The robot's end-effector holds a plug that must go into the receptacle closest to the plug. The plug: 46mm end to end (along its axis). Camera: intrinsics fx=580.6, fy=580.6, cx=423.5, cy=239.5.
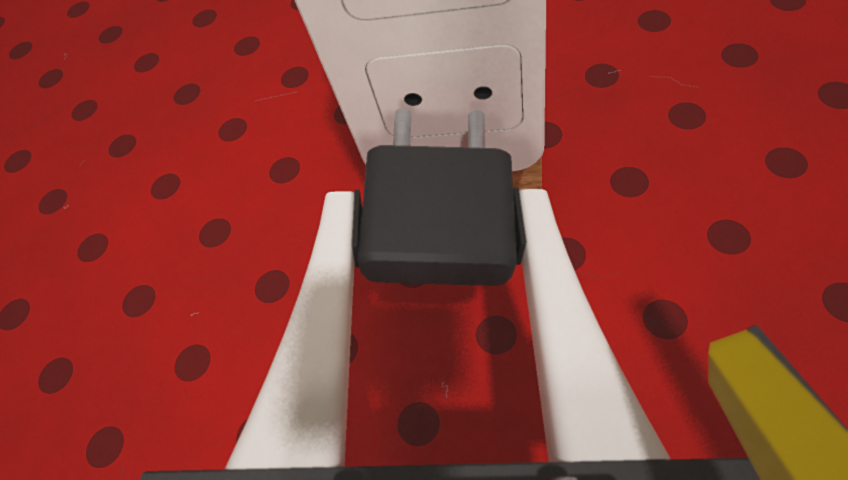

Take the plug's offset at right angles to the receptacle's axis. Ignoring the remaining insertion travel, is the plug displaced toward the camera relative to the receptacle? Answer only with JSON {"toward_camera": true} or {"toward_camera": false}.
{"toward_camera": true}
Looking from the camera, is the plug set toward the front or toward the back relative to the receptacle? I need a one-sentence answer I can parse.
It is set toward the front.
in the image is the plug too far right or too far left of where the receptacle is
too far left
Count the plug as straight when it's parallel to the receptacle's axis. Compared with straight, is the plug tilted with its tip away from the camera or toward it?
It's tilted with its tip toward the camera.
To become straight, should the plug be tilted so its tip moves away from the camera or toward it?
It should be tilted so its tip moves away from the camera.
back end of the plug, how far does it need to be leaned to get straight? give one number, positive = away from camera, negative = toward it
-2°
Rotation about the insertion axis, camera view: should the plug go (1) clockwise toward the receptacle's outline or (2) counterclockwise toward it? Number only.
2
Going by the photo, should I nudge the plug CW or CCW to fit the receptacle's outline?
Nudge it 10° CCW.
